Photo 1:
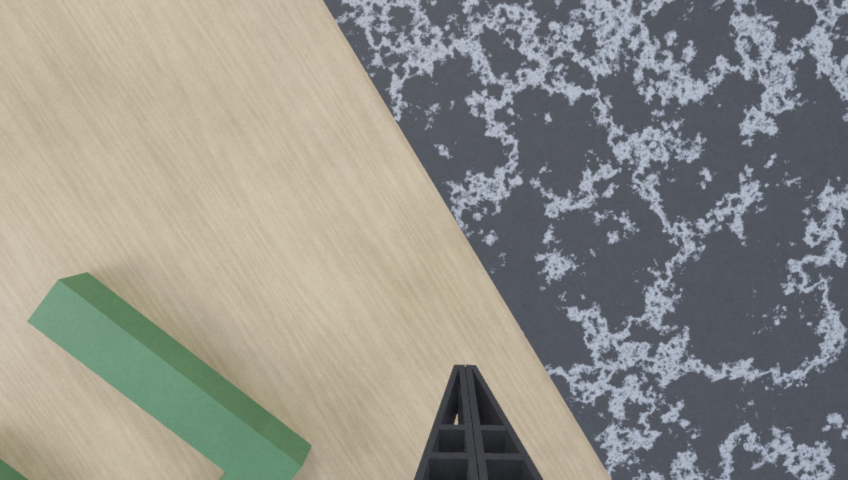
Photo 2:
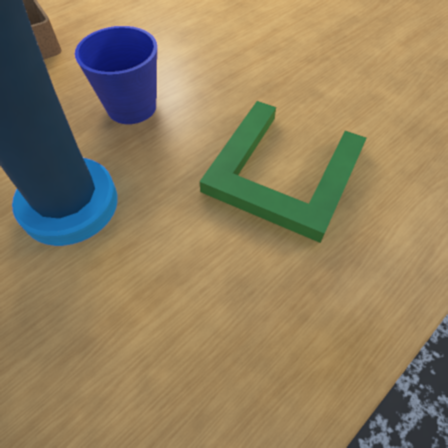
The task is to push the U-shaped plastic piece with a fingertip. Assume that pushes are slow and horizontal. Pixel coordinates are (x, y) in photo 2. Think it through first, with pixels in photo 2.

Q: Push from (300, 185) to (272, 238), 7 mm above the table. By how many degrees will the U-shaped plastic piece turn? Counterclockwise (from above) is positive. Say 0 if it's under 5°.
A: Center of mass: (280, 172)
Looking along the push, its line passes 23 mm left of the center of mass.
Pushing on the left turns it clockwise.
Answer: -15
